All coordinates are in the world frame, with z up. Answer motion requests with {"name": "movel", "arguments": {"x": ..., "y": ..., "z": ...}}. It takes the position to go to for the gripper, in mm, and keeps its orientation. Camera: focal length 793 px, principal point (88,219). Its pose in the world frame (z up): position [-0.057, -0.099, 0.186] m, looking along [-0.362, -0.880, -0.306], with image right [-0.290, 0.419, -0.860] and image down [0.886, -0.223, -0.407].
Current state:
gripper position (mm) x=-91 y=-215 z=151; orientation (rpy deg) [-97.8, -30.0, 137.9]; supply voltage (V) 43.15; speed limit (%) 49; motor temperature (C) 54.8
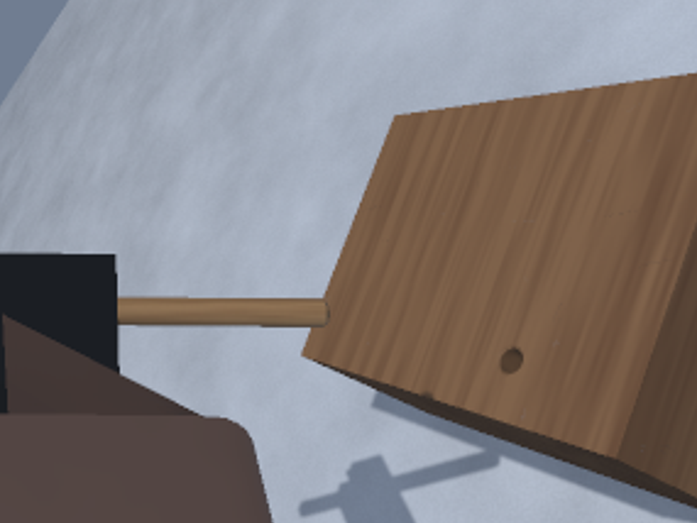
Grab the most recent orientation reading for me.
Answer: [-97.8, -30.0, 137.9]
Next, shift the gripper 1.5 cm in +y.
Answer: {"name": "movel", "arguments": {"x": -91, "y": -200, "z": 151}}
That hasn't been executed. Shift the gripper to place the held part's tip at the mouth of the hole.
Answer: {"name": "movel", "arguments": {"x": -100, "y": -219, "z": 108}}
